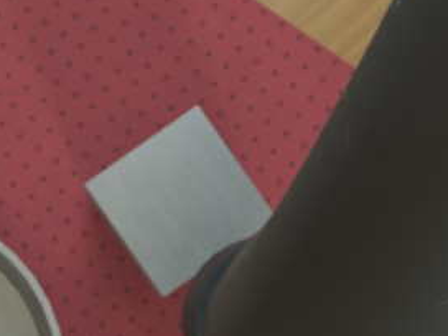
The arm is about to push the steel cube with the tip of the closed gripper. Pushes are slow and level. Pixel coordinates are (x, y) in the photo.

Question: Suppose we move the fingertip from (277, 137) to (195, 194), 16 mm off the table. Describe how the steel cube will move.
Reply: It slides along with almost no turn.

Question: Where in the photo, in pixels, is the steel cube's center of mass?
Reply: (177, 204)
